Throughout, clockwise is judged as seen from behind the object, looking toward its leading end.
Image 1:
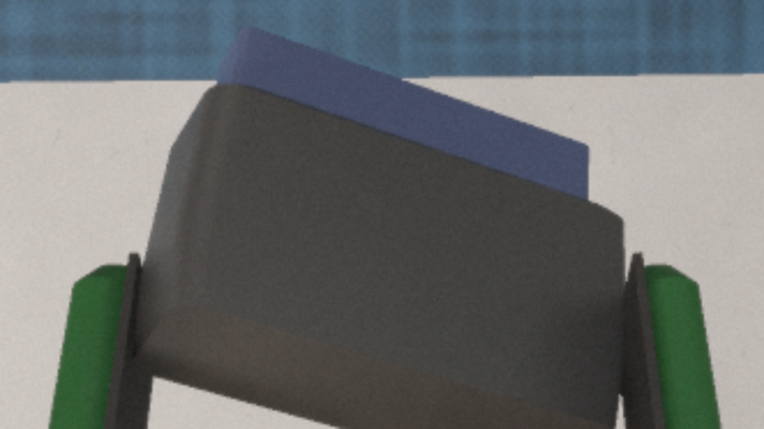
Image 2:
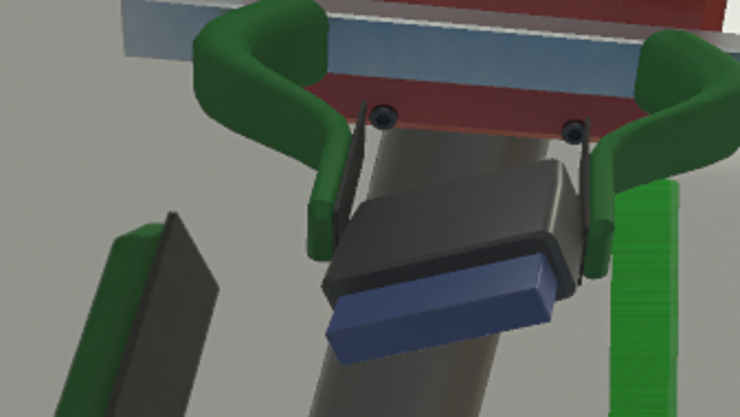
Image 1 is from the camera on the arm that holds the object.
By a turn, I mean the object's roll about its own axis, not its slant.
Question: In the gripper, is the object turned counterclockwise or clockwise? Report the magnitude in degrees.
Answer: Clockwise, 24°
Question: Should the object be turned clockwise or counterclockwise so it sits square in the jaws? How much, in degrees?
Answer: Counterclockwise, 24°
